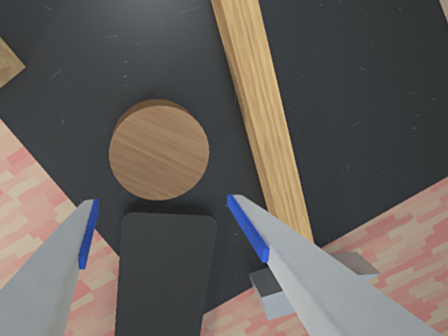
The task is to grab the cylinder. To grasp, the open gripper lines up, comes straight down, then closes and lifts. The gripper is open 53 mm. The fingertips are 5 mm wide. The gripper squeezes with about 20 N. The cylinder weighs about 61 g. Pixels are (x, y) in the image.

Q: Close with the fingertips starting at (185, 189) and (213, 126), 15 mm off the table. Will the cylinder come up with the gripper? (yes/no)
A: no
